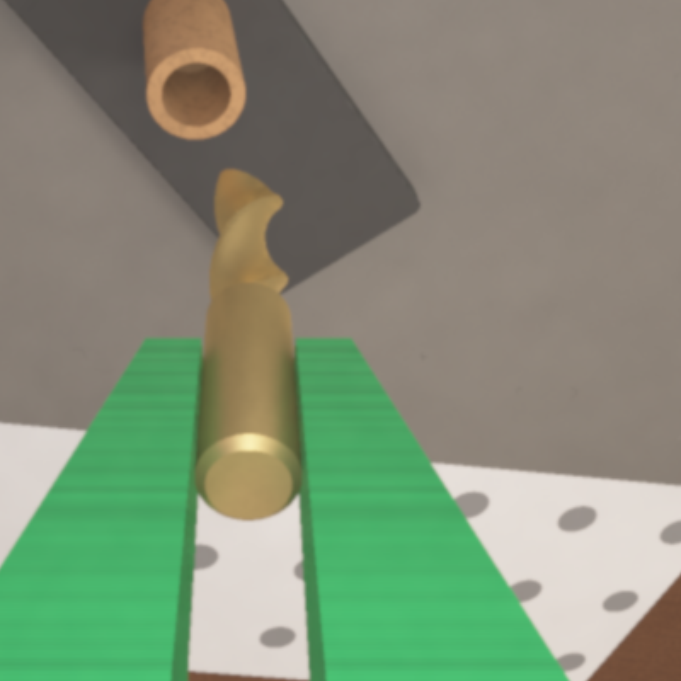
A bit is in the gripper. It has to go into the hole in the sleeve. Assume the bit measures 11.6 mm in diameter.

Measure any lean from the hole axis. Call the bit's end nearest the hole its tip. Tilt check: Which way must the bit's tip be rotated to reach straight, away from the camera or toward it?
The tip must be rotated 11° toward the camera.

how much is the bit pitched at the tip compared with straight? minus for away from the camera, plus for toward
-11°

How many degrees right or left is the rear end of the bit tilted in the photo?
4° left.

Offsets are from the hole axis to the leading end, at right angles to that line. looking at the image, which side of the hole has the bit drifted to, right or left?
right

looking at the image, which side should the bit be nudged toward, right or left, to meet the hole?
left

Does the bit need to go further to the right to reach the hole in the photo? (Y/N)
N

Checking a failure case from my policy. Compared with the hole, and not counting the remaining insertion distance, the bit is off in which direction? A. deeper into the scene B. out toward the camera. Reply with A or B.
A

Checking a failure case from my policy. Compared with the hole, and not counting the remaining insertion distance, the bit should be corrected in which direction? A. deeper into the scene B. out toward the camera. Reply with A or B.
B
